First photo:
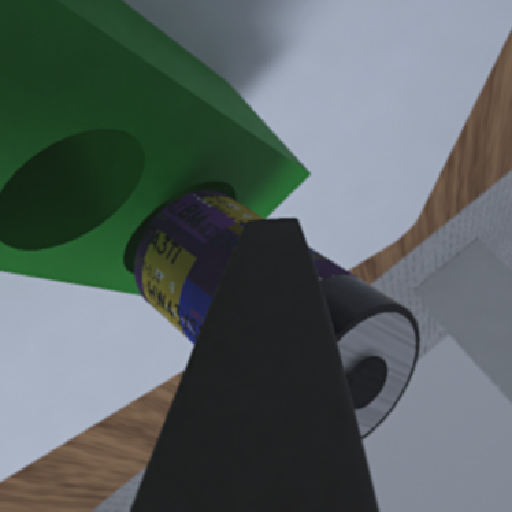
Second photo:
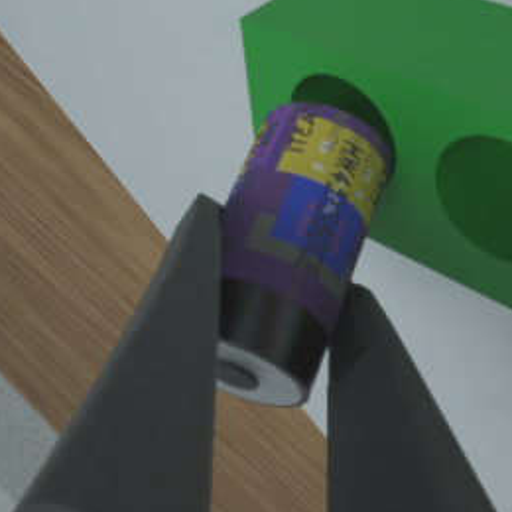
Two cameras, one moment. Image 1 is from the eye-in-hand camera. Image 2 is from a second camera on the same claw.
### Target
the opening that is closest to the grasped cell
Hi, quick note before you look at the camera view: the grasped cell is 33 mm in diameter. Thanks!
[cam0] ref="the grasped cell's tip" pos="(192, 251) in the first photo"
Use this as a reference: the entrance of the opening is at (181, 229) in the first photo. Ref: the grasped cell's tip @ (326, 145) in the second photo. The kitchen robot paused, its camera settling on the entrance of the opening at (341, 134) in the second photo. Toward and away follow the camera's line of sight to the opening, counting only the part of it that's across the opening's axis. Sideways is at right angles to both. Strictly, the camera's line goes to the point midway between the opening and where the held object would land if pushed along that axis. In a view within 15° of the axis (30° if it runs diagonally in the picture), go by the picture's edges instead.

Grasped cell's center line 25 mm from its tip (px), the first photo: (252, 296)
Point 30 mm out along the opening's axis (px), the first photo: (250, 319)
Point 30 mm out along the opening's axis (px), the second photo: (260, 196)
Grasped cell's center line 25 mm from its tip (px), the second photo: (292, 229)
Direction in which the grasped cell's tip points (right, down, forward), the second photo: [0.35, -0.78, 0.52]
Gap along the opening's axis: 6.8 mm
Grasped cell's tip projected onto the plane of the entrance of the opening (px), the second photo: (343, 132)
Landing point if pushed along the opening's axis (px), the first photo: (177, 231)

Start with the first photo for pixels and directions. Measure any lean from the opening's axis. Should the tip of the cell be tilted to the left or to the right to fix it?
The tip should be tilted to the right.

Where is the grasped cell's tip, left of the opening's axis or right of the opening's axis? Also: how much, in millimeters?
Left, 1.2 mm

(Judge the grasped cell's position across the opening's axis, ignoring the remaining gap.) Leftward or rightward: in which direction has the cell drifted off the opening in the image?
Leftward

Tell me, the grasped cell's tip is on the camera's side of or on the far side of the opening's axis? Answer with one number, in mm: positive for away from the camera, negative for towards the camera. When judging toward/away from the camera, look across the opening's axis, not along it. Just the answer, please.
-0.5

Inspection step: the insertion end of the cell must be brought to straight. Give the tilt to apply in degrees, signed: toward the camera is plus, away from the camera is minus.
22.7°

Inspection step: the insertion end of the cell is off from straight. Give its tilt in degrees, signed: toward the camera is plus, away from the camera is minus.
-22.7°
